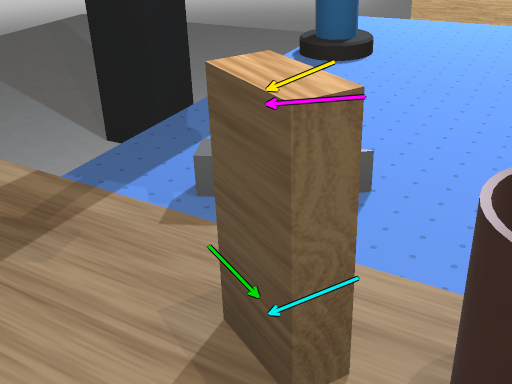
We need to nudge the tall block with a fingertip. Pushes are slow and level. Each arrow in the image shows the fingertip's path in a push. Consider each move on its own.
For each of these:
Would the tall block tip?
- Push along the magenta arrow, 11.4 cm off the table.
Yes
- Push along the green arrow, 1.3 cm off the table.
No
